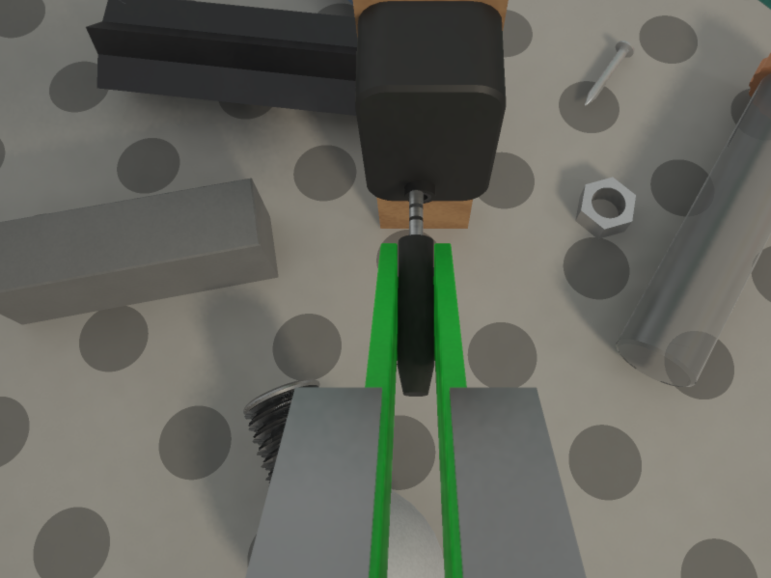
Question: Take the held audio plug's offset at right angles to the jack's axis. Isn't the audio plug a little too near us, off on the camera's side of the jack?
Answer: Yes
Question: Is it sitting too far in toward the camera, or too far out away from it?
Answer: Too far in toward the camera
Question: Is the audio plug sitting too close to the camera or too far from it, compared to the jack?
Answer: Too close
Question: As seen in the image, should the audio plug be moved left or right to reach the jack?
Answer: Right
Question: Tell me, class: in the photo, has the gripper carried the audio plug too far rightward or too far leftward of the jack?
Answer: It has carried it too far leftward.
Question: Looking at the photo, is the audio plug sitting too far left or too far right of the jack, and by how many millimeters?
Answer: Too far left, 1 mm
